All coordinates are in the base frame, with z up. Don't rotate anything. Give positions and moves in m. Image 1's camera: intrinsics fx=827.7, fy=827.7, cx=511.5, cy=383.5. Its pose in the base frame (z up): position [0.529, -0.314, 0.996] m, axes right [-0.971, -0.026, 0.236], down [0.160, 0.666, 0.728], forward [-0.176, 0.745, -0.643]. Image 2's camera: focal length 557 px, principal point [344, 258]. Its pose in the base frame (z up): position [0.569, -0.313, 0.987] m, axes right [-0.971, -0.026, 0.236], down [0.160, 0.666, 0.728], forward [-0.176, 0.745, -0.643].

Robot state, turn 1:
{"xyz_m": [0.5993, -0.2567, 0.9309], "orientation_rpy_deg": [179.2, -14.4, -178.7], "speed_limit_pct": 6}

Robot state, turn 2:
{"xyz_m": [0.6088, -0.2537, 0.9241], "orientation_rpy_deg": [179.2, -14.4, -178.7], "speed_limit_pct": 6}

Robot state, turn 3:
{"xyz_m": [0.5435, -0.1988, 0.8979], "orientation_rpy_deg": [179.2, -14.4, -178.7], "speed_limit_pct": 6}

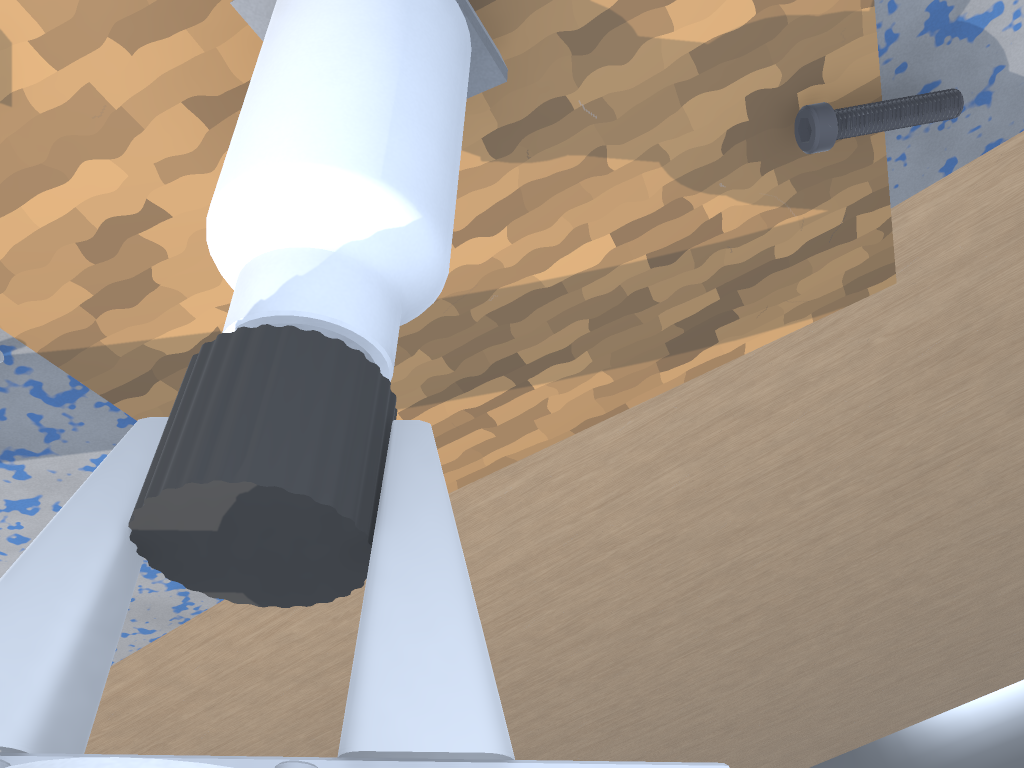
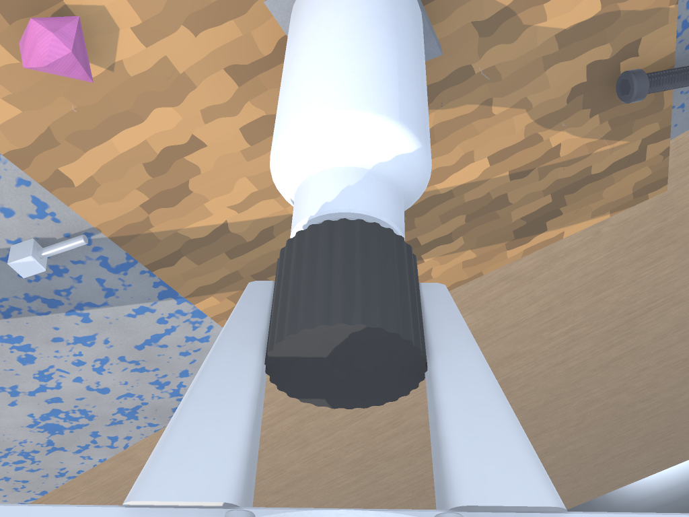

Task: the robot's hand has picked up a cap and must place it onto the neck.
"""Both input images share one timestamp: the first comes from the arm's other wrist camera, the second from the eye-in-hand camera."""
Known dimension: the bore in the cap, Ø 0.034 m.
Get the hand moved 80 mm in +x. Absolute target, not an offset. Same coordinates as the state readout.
[0.6235, -0.1988, 0.8979]
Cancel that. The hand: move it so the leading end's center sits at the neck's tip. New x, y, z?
[0.5407, -0.1959, 0.8871]
